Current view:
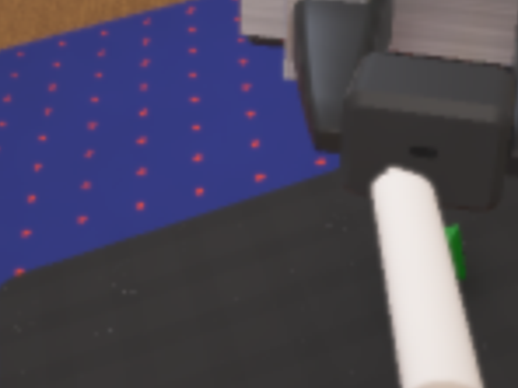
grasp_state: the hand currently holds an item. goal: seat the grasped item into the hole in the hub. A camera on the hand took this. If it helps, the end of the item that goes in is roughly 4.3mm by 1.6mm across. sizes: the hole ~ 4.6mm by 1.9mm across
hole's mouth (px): (423, 152)
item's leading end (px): (399, 174)
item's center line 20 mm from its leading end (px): (414, 248)
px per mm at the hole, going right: 6.3
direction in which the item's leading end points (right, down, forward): [-0.03, -0.45, 0.89]
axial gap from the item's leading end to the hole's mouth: 7.2 mm
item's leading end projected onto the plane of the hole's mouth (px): (405, 151)
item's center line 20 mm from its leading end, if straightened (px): (379, 249)
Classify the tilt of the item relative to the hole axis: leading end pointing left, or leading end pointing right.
left
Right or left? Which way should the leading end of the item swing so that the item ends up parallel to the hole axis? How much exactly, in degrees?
right, 13°
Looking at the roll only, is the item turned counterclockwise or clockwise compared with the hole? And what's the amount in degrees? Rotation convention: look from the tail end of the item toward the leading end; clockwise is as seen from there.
Can't tell exactly from this view: probably between 26° clockwise and 10° counterclockwise. A closer look or another angle would help.
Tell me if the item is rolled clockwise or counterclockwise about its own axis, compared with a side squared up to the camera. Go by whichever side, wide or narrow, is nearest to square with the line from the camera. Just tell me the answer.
clockwise
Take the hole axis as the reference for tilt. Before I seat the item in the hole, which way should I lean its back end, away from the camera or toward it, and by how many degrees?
Away from the camera, by 3 degrees.
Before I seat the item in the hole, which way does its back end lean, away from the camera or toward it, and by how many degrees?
Toward the camera, by 3 degrees.
